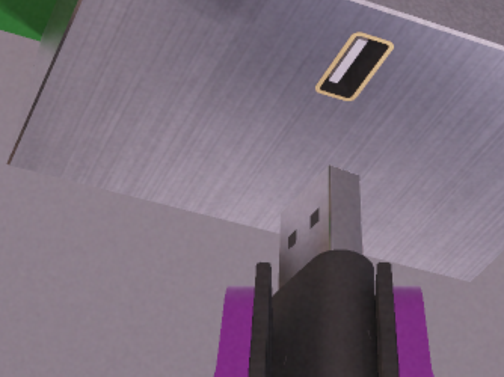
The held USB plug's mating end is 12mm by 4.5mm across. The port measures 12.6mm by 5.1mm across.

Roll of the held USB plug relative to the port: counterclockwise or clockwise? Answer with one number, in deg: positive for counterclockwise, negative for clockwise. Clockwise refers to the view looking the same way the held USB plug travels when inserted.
-6
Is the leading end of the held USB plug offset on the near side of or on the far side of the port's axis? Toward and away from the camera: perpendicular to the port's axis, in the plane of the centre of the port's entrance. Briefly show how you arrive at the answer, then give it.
Tip at [319, 193], port at [353, 67]
Gap along the axis ≈ 21.2 mm
Pushed straight in, it lands at [319, 63]
Its miss has a component of 5.0 px to the near side
Scale that way ≈ 4.77 px/mm
Offset = 5.0 / 4.77 = 1.0 mm
Answer: Near side
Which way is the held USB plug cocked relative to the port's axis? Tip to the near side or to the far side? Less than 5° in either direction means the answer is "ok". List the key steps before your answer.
Tip at [319, 193]
20 mm back along its center line: [319, 351]
If it were straight, that would be at [319, 351]
The difference has a component of 0.1 px to the far side
At about 4.44 px/mm, that's 0.1 / 4.44 = 0.0 mm
Its tail end leans asin(0.0 / 20) = 0° that way
Answer: ok
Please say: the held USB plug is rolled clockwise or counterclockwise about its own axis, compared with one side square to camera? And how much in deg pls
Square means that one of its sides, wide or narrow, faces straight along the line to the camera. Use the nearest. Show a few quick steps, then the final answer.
Across its tip, its midline runs from [303, 188] to [335, 199]
Square to the camera, that would run from [301, 193] to [337, 193]
So it's rolled about 31° clockwise
Answer: Clockwise, 31°
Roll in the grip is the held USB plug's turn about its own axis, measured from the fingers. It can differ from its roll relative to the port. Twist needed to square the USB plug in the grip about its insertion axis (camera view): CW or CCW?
CCW
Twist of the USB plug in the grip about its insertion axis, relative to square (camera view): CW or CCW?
CW
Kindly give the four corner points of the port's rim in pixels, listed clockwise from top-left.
[357, 34], [390, 45], [350, 98], [318, 89]
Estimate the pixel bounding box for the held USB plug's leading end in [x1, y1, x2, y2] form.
[279, 162, 361, 222]
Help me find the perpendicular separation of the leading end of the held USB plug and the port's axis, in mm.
4.8 mm
